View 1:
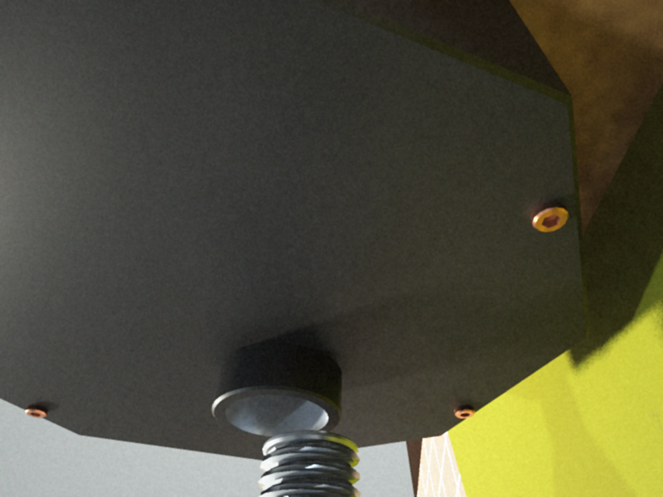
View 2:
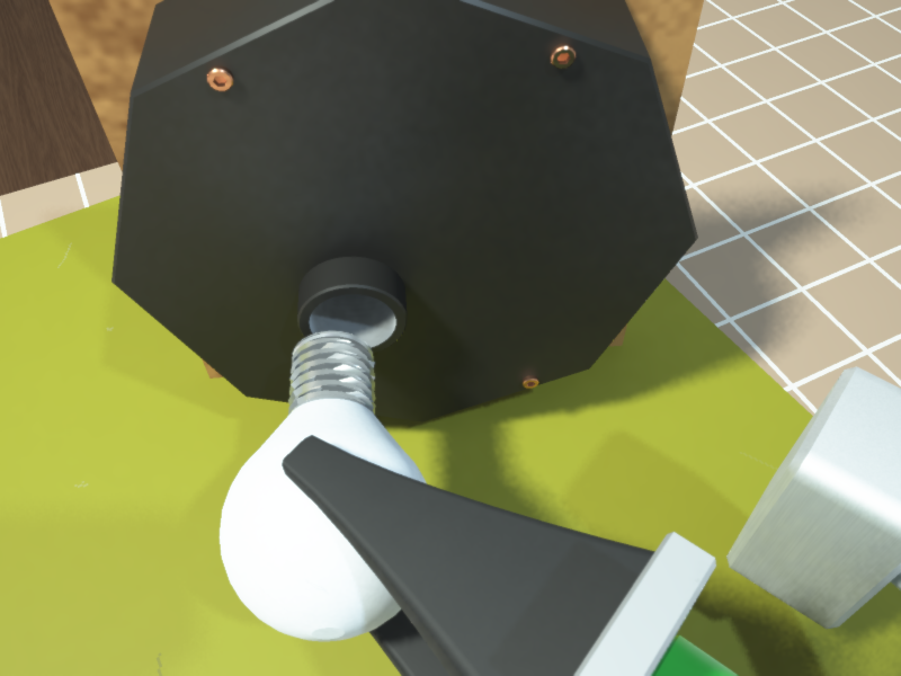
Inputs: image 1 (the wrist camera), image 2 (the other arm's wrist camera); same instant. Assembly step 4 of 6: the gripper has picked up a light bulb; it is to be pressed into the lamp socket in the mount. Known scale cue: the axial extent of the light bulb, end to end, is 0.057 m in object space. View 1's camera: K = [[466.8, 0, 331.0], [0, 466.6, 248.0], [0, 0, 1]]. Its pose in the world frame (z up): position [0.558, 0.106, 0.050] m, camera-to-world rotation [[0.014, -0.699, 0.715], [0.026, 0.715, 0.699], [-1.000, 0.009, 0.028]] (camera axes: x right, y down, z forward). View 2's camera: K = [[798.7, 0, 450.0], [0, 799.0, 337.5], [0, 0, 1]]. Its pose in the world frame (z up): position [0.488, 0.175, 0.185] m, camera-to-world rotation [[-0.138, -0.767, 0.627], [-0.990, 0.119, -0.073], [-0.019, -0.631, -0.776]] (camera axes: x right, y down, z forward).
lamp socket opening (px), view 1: [277, 417]
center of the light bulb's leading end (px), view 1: [311, 446]
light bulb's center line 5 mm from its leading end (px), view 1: [309, 477]
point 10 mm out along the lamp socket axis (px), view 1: [271, 480]
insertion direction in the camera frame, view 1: [0.01, -0.74, 0.68]
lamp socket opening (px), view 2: [352, 323]
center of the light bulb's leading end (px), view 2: [333, 354]
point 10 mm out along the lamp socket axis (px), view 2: [353, 362]
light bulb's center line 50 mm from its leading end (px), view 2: [328, 590]
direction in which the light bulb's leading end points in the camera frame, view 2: [-0.08, -0.77, 0.63]
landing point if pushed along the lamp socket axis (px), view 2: [333, 342]
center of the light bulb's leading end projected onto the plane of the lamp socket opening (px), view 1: [311, 428]

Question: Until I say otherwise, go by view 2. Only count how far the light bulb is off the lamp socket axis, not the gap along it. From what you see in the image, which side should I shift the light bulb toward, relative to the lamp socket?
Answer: The right

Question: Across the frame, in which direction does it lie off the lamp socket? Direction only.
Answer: left

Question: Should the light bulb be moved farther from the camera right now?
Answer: No

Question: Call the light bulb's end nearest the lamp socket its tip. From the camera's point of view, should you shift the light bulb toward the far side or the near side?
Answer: The near side
